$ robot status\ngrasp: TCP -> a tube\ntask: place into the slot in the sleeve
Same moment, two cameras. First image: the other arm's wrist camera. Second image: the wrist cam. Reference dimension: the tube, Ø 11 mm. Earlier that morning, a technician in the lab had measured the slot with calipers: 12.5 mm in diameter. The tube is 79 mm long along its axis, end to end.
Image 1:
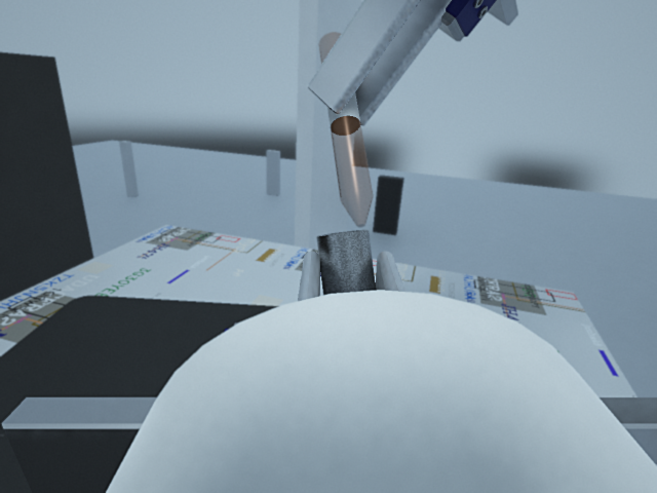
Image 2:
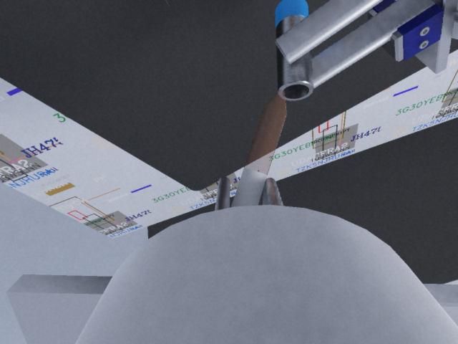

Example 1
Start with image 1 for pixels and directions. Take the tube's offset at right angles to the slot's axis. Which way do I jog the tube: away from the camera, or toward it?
toward
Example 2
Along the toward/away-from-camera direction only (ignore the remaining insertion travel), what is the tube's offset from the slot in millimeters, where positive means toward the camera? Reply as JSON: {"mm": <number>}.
{"mm": -5.0}
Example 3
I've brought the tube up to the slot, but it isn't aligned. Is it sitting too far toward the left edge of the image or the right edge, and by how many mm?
The right edge, 6.2 mm
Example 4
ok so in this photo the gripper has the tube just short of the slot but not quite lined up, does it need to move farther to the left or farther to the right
farther to the left
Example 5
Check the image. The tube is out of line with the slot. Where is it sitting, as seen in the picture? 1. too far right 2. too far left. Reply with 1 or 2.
1
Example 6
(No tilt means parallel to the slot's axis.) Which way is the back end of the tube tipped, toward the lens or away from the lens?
Away from the lens
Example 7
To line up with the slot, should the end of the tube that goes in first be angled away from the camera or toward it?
away
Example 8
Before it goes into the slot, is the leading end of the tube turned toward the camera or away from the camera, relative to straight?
toward
